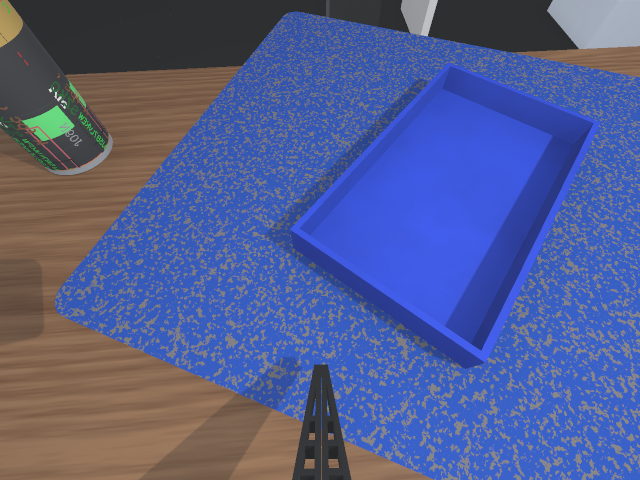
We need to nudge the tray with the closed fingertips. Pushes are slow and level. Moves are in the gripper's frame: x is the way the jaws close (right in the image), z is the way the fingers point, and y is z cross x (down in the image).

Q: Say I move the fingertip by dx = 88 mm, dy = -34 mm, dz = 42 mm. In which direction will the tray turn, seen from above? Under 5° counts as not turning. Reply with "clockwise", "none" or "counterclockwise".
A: counterclockwise
